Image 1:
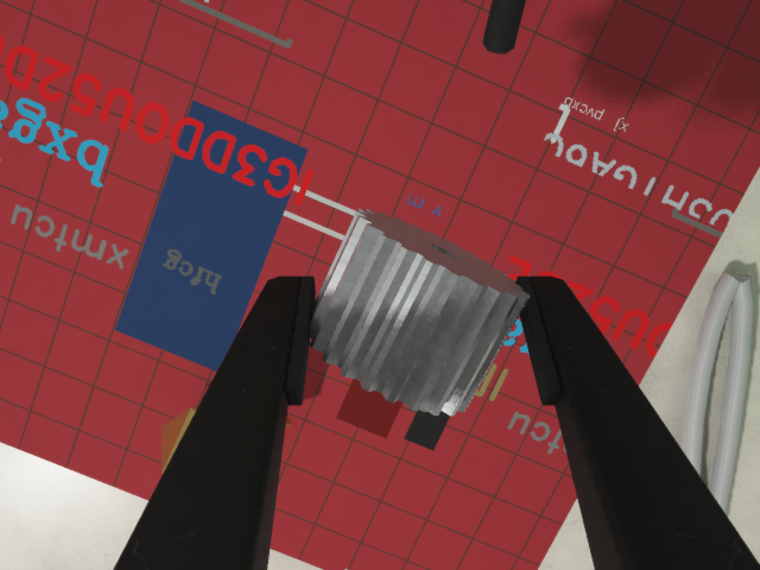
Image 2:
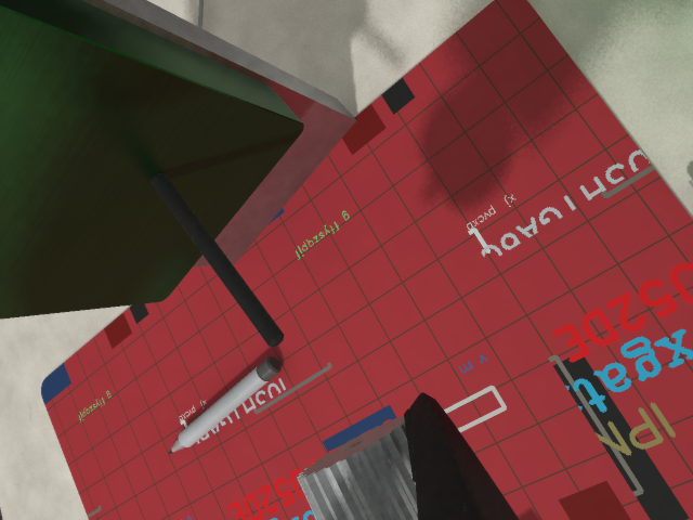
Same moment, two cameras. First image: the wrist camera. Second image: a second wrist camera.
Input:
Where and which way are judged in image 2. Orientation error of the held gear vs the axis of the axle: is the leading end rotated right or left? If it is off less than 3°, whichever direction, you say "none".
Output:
right

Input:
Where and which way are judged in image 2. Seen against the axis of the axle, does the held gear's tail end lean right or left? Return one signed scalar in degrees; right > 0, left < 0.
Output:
-10.0
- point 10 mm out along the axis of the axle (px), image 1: (480, 116)
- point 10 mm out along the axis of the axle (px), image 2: (300, 373)
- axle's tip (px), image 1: (496, 51)
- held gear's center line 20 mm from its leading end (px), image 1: (392, 350)
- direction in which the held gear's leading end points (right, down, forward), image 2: [-0.46, -0.87, 0.19]
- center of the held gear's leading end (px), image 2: (354, 444)

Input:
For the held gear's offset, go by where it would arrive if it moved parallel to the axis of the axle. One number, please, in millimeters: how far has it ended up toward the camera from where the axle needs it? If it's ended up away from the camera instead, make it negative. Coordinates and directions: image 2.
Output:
-2 mm

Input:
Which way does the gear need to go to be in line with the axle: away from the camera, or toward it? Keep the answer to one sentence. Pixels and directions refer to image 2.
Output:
It needs to go toward the camera.

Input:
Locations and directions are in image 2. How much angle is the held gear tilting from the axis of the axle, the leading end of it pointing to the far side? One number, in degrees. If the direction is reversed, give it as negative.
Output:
-8.8
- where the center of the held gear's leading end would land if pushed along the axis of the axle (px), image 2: (280, 343)
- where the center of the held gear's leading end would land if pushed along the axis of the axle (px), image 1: (491, 52)
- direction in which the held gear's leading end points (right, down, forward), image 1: [0.43, -0.87, -0.23]
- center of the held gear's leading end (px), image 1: (443, 251)
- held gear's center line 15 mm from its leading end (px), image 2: (383, 501)
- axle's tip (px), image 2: (278, 343)
